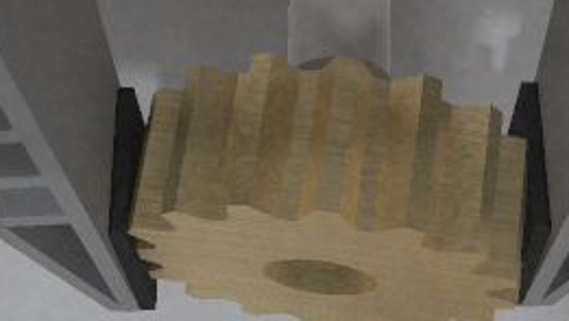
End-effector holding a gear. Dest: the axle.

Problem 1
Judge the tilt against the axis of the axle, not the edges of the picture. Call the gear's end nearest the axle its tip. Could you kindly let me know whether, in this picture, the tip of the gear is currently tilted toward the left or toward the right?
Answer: The tip is tilted toward the right.

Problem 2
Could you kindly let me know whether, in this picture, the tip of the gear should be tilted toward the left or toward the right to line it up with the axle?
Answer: The tip should be tilted toward the left.

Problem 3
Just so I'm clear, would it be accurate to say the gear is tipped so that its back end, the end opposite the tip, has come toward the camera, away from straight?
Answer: No

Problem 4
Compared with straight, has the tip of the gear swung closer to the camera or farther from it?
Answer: closer

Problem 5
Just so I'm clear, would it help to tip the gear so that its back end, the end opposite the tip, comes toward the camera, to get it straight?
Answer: Yes
